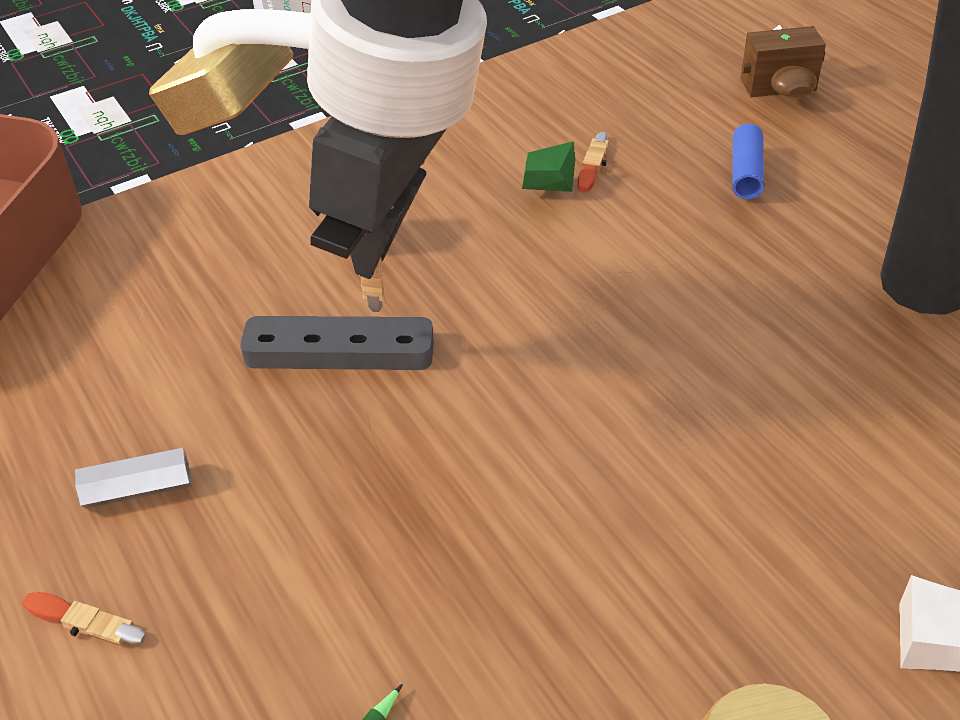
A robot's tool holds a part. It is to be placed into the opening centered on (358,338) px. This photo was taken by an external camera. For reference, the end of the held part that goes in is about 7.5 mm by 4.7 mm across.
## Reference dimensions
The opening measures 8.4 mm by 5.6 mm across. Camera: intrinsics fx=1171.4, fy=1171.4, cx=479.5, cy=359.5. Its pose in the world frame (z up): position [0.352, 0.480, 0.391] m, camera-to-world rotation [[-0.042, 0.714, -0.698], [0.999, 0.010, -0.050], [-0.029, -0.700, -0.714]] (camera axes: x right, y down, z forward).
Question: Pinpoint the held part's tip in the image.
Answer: (375, 310)
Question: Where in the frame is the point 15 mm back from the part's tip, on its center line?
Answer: (372, 287)
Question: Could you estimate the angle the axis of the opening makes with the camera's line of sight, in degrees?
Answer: 46°
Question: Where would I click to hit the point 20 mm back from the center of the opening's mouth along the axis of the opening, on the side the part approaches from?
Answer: (354, 309)
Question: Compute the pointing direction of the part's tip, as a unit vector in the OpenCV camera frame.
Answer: [0.03, 0.69, 0.72]
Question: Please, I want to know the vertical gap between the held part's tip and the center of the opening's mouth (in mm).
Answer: 17.4 mm
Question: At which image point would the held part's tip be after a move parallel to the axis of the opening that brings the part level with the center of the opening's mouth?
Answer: (378, 335)
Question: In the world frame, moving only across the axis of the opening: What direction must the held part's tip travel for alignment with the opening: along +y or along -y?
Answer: -y
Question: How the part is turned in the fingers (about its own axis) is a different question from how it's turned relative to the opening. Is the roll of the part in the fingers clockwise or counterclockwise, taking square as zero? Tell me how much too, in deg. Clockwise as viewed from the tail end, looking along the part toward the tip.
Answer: counterclockwise, 8°
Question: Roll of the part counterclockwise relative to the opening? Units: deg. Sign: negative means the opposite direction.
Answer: -10
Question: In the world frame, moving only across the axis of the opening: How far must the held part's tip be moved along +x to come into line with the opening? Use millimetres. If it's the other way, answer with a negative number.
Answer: 2.6
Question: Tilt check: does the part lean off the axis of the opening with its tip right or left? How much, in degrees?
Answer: 0°
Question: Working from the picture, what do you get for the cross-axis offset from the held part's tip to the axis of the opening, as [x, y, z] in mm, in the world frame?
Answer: [2.6, -10.1, 0.0]
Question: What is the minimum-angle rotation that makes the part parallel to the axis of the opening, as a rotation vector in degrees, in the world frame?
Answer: [0, -1, 0]
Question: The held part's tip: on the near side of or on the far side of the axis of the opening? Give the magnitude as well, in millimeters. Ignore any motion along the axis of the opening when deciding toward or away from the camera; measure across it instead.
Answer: far side, 0.5 mm
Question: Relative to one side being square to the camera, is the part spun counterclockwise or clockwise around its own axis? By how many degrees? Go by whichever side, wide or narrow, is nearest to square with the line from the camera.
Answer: clockwise, 21°
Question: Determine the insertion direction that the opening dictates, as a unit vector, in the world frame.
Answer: [0.00, 0.00, -1.00]
